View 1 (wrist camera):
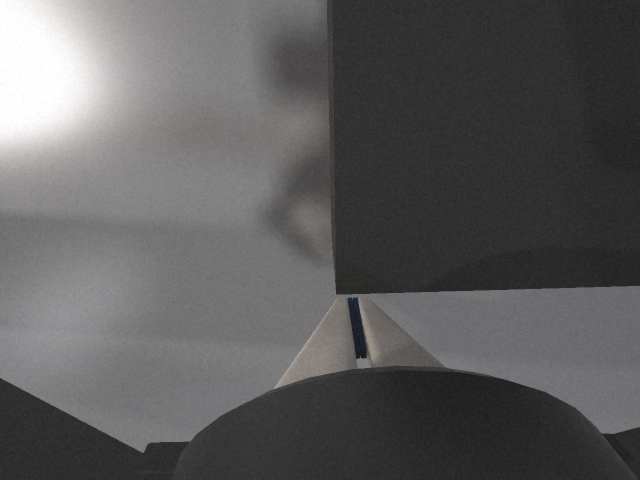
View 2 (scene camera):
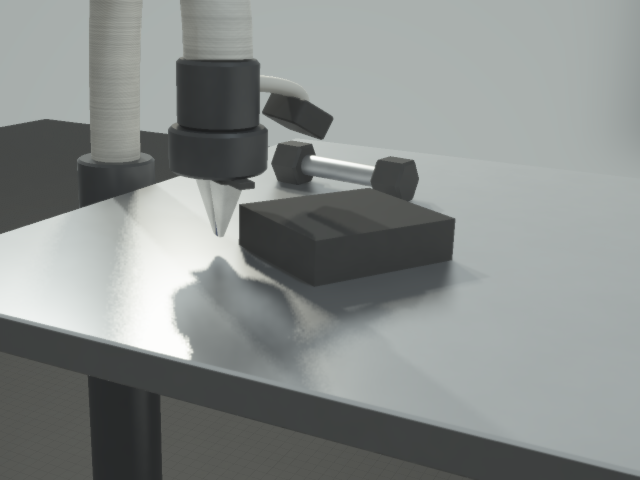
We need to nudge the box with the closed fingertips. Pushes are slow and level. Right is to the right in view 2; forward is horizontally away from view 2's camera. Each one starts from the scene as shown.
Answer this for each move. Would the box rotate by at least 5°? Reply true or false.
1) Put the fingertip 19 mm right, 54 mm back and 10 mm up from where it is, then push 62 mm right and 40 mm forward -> false
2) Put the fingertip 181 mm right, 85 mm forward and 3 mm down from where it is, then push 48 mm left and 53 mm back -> false
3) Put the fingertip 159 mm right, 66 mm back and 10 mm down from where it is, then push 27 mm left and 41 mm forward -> false
